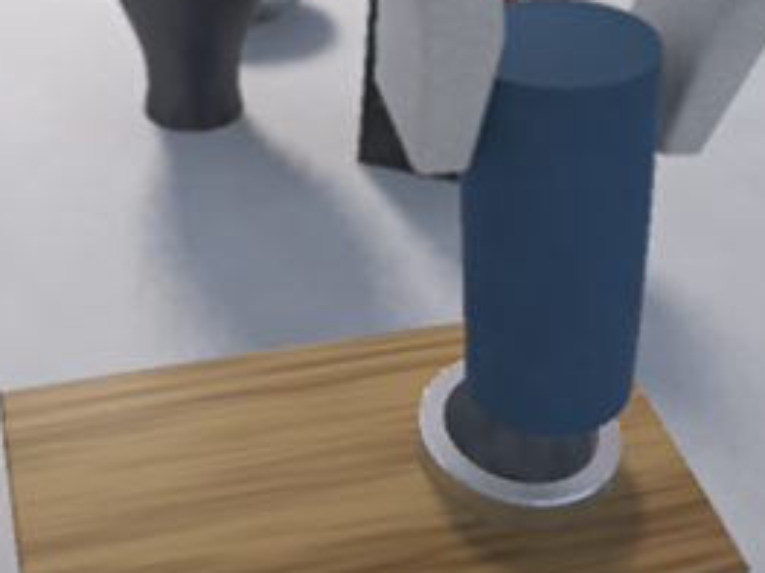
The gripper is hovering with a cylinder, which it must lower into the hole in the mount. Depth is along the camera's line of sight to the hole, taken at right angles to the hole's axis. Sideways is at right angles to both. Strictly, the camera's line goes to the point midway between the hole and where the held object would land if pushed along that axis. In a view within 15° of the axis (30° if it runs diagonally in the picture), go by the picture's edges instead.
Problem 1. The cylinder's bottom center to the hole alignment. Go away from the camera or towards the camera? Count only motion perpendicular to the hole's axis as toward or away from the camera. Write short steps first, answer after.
Bottom at [549, 375], hole at [522, 422]
Gap along the axis ≈ 11.2 mm
Pushed straight in, it lands at [531, 440]
Its miss has a component of 14.9 px towards the camera
Scale that way ≈ 5.58 px/mm
Offset = 14.9 / 5.58 = 2.7 mm
So: away
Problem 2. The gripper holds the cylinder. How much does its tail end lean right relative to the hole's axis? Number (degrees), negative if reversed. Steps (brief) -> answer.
Bottom at [549, 375]
30 mm back along its center line: [556, 156]
If it were straight, that would be at [603, 161]
The difference has a component of 46.1 px left
At about 9.87 px/mm, that's 46.1 / 9.87 = 4.7 mm
Its tail end leans asin(4.7 / 30) = 9° that way, so its bottom points right
So: -9
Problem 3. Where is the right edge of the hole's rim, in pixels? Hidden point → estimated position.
[599, 444]
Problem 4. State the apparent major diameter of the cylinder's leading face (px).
168
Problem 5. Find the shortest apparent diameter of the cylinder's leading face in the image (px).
115
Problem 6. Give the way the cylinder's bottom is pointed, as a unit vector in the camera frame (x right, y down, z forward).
[0.17, 0.68, 0.71]
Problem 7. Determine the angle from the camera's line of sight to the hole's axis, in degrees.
46
